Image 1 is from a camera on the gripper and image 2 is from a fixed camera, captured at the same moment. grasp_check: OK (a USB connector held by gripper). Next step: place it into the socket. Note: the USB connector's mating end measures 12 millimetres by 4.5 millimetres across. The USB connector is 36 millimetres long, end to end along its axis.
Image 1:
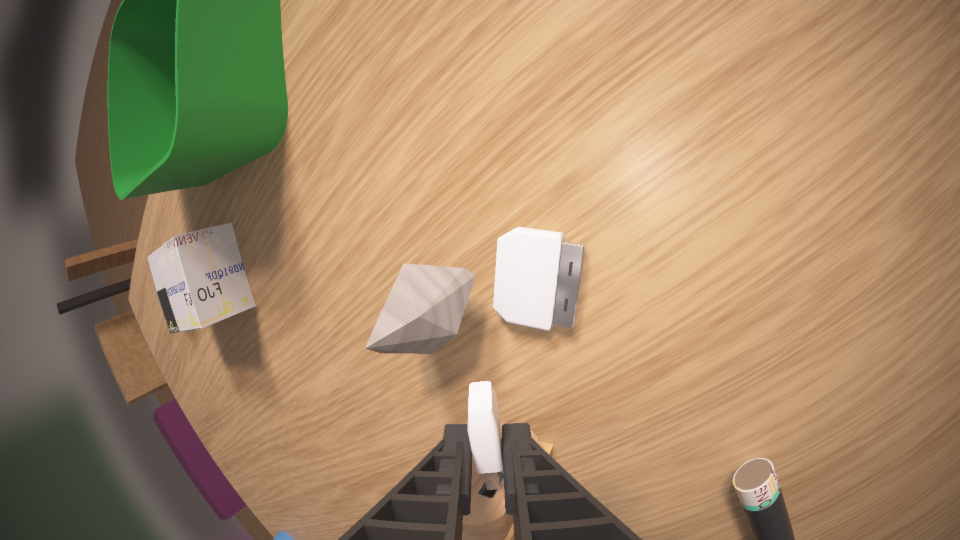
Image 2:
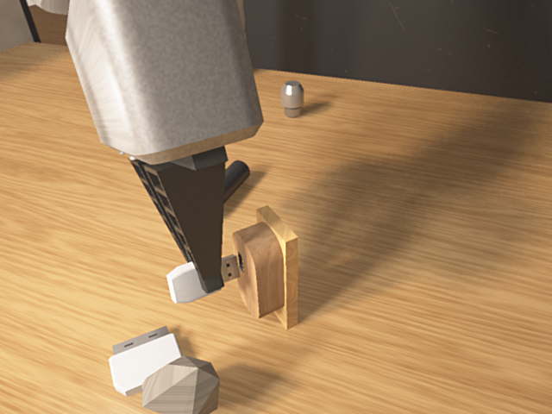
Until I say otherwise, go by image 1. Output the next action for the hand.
Tilt the USB connector's tail end 6° to the right and 5° away from the viewer, pivoting on its tip. Turn it 23° clockwise, as seen from its tail end. Shift the USB connector 0.09 cm toward the viewer. Then slide it straight in.
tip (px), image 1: (493, 476)
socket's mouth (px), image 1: (492, 483)
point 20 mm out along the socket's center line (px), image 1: (492, 439)
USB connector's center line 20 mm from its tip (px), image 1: (486, 435)
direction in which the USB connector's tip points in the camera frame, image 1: [0.12, 0.93, 0.35]
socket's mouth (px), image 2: (240, 262)
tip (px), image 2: (236, 265)
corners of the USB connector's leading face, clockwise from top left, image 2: (232, 253), (236, 255), (240, 277), (236, 274)
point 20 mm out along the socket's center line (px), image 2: (205, 276)
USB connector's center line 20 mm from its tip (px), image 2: (201, 278)
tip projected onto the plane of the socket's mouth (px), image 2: (240, 263)
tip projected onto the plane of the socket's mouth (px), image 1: (493, 481)
